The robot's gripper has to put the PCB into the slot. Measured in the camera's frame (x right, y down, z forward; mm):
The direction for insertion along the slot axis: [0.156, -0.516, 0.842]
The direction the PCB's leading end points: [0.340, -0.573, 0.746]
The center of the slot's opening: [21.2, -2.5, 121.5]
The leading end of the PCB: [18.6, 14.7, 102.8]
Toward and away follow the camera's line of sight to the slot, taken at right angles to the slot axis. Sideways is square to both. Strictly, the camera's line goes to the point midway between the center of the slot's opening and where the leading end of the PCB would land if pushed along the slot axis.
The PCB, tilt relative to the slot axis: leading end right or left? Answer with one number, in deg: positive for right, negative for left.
11

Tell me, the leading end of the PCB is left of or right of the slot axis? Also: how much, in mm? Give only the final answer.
0.9 mm right

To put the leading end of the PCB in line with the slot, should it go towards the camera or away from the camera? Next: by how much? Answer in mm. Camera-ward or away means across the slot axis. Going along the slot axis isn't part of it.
5.0 mm towards

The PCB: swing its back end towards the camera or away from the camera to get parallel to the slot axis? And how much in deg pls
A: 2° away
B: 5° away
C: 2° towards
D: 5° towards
D
